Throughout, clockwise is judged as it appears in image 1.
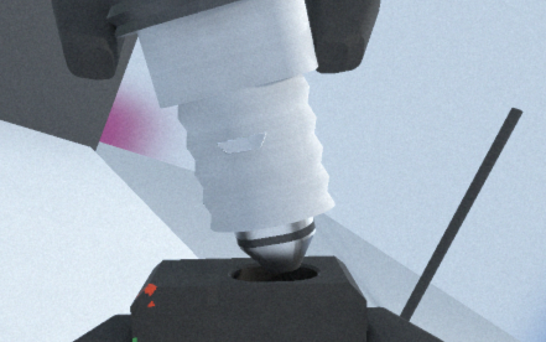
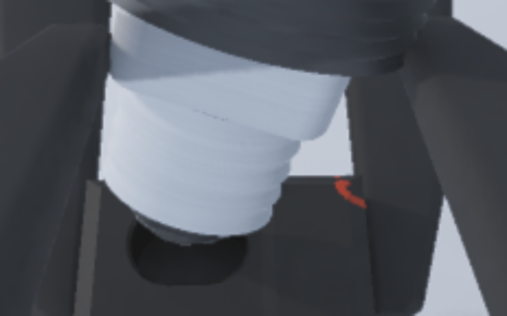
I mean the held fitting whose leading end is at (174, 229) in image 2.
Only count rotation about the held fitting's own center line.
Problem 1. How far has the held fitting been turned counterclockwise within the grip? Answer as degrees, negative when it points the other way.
-12

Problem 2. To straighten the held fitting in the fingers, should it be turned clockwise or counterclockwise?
counterclockwise
